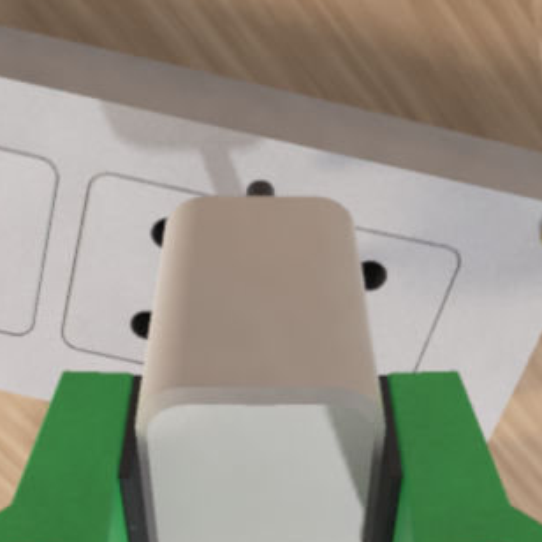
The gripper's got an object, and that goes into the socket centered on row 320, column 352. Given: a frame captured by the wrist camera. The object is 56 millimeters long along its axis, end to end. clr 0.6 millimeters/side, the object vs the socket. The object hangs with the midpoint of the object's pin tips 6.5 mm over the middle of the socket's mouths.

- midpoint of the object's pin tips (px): (260, 243)
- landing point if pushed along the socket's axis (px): (259, 222)
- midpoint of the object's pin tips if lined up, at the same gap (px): (356, 343)
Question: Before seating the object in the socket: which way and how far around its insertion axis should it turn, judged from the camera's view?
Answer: clockwise 14°
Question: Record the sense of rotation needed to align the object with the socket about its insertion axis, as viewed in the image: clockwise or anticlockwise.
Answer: clockwise
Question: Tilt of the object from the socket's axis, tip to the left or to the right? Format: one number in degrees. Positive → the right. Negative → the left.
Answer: 1
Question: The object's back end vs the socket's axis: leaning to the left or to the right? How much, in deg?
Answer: left, 1°
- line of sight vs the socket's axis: 36°
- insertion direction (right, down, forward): [-0.01, -0.41, 0.91]
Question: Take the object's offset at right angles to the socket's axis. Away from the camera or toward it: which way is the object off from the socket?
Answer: toward
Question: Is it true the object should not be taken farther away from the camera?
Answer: No
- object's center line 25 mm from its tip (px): (260, 343)
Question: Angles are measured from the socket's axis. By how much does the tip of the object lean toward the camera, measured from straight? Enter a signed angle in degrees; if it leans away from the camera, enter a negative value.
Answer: 3°
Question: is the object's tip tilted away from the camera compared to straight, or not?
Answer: no
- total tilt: 3°
